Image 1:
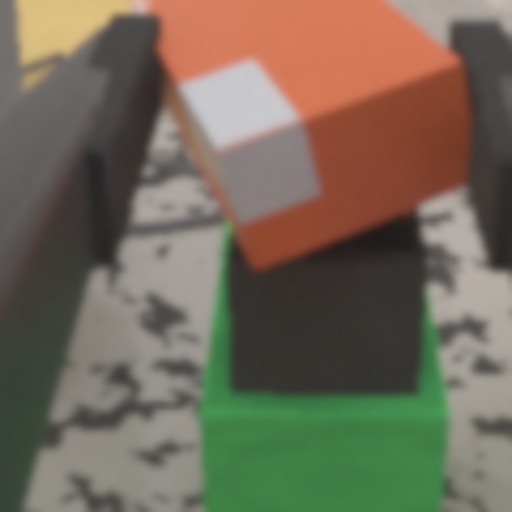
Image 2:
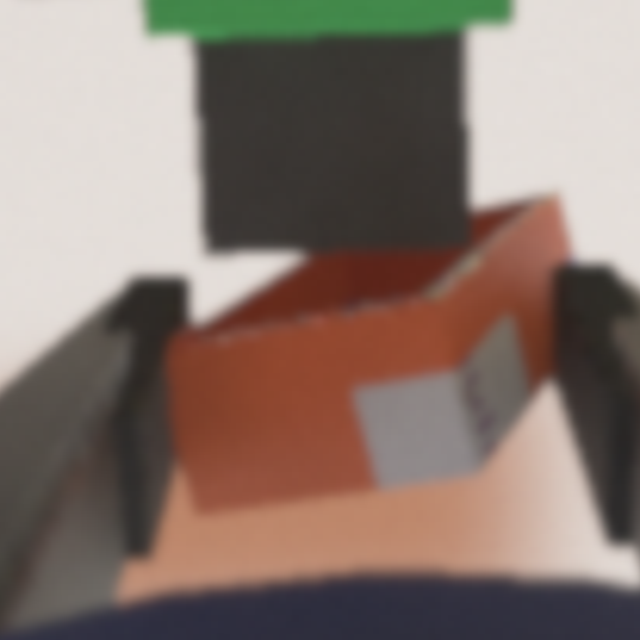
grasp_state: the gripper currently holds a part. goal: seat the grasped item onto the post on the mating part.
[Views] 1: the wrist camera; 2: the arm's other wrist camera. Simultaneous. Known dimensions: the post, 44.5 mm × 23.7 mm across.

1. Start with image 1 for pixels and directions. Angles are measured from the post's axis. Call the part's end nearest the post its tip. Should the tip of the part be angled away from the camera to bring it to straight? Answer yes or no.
no
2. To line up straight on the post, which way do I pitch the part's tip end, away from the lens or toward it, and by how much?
Toward the lens, 7°
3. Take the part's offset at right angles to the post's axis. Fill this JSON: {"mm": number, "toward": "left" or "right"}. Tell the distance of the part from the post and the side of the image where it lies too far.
{"mm": 3.3, "toward": "left"}
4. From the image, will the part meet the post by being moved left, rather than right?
No
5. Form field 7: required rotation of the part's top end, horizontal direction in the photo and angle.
Right, 13°
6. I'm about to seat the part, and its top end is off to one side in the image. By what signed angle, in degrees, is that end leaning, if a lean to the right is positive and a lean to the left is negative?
-13°
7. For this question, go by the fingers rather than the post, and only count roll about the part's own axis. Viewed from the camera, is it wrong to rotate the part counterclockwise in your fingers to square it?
Yes
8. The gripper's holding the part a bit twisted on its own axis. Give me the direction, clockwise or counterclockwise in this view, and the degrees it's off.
Counterclockwise, 20°
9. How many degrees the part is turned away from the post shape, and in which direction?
19° counterclockwise
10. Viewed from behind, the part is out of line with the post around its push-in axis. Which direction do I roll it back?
Clockwise
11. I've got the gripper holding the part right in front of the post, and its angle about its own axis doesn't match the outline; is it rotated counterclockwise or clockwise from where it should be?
It's rotated 19° counterclockwise from where it should be.
